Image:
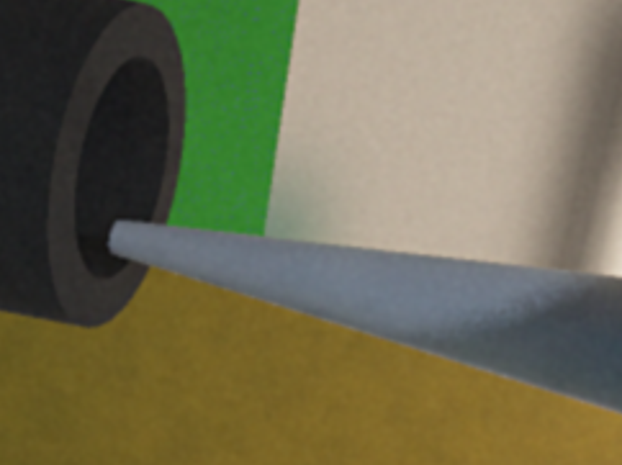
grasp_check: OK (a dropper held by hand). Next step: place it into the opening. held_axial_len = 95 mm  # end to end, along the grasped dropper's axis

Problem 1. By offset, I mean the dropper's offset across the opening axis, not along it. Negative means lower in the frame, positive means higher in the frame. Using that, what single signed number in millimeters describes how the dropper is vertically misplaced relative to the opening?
-4 mm

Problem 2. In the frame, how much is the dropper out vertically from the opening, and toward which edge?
4 mm, toward the bottom edge

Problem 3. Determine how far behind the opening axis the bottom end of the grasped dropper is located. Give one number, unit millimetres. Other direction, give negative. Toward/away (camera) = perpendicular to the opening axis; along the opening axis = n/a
0

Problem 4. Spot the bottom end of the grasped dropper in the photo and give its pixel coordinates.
(117, 236)

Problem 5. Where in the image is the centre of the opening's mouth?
(125, 168)

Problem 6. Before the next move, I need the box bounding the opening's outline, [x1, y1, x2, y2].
[74, 55, 168, 278]

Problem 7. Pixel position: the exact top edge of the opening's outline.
(149, 58)

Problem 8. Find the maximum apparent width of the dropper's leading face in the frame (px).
34

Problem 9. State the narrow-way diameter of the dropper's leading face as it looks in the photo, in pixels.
12

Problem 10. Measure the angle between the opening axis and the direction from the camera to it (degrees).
71

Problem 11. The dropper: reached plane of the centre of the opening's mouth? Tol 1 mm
Yes

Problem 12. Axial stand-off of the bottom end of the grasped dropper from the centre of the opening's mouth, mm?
0 mm

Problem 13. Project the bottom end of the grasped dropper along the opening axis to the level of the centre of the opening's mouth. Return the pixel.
(114, 236)

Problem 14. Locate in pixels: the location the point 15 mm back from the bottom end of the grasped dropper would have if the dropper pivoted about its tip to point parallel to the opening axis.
(383, 293)
